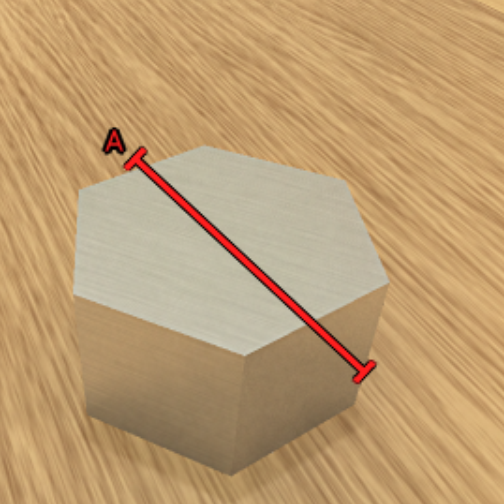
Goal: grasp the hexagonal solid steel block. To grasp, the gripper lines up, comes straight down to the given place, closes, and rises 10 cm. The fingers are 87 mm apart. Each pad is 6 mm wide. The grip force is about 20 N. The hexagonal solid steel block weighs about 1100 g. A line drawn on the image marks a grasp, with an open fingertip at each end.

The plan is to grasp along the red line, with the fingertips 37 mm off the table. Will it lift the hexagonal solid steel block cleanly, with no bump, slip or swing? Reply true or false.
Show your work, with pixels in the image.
Open fingertips: (135, 158) and (364, 371)
Way in: clear.
The fingers overlap it by 3 mm from their tips.
Width at the pads: 65 mm
Once gripped, the pads press on it head-on.
Weight: about 1100 g
Center of mass: (216, 297), 1 mm horizontally from the middle of where it's gripped
The pads can hold that.
Answer: true
